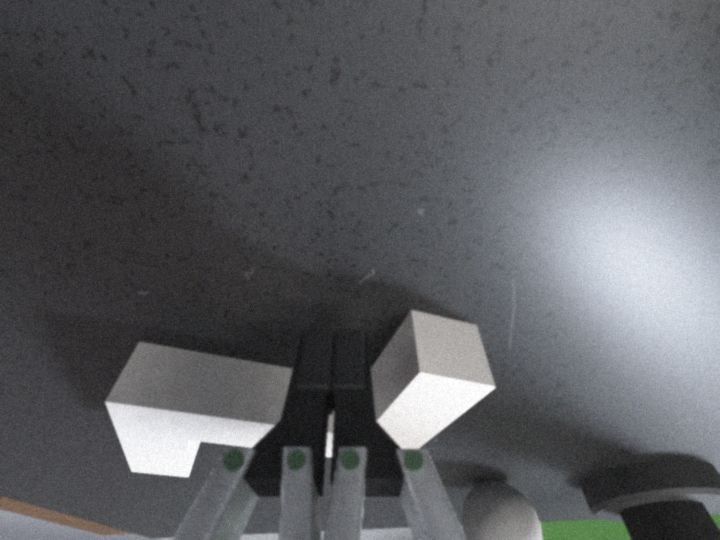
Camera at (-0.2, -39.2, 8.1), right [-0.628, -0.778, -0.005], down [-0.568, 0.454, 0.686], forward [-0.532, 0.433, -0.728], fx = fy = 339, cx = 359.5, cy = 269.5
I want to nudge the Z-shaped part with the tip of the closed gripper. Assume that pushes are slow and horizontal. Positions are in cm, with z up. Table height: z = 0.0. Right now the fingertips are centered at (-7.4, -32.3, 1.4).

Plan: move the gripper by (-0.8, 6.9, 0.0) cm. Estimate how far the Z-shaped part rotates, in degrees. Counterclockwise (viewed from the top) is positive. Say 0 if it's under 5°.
15

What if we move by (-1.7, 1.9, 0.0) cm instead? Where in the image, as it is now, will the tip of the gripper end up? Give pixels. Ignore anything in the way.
(328, 382)

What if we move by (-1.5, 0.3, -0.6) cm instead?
(356, 352)

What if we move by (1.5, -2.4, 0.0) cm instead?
(362, 292)

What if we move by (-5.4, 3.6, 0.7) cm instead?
(354, 437)
